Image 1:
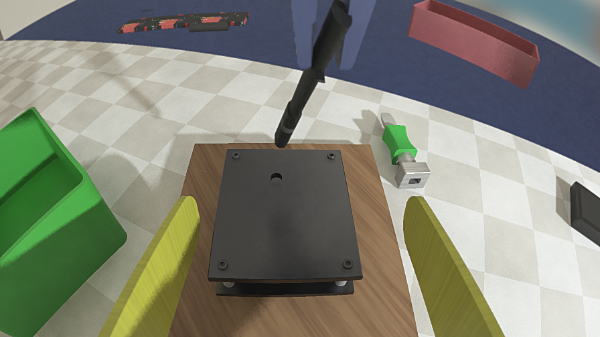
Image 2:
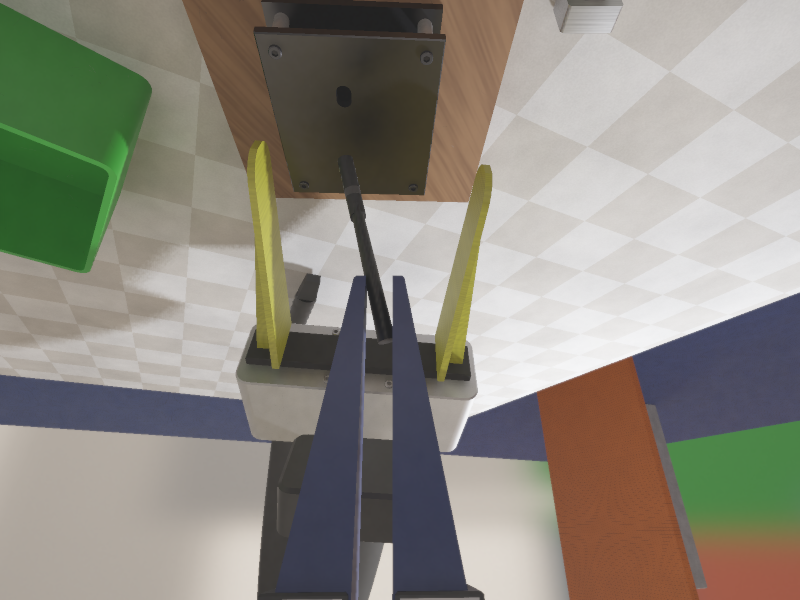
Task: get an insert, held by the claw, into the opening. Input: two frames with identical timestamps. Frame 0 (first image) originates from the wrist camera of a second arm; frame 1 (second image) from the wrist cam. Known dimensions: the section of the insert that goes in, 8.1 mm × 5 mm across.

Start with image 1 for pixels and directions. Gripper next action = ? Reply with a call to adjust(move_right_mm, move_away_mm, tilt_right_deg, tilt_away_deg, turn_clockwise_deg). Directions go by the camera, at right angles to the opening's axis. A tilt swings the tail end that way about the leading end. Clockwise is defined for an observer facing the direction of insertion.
adjust(-1.7, 3.3, -14, 16, 2)
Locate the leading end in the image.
(280, 139)
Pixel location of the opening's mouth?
(276, 179)
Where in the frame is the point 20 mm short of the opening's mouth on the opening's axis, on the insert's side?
(276, 147)
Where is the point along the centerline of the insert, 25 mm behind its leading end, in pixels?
(299, 99)
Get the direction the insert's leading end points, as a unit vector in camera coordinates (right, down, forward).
[-0.30, 0.44, 0.85]
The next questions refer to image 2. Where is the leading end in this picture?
(345, 161)
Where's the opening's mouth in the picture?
(343, 96)
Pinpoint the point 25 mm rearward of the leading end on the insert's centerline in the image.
(361, 232)
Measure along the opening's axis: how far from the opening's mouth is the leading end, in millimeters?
27 mm
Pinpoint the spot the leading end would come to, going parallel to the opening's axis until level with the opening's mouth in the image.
(349, 105)
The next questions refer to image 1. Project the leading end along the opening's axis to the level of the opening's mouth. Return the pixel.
(280, 185)
